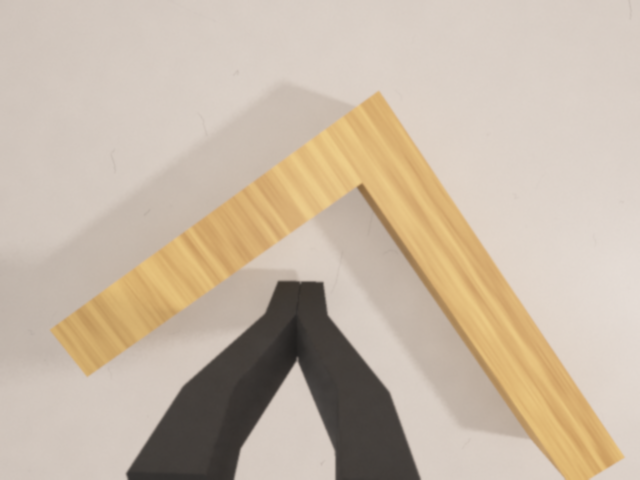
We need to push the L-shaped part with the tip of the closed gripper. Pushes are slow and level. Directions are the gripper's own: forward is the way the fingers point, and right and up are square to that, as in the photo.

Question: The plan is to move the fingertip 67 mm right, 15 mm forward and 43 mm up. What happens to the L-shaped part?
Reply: It slides along with almost no turn.

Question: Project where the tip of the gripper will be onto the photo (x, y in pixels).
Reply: (458, 203)

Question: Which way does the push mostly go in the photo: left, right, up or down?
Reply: right

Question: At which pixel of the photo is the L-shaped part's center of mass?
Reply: (356, 273)

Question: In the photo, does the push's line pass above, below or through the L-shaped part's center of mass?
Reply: Through it

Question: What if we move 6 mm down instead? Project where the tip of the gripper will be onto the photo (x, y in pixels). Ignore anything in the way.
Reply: (300, 315)

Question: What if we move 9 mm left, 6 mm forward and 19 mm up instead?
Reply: (280, 258)

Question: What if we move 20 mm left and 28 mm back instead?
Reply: (241, 346)
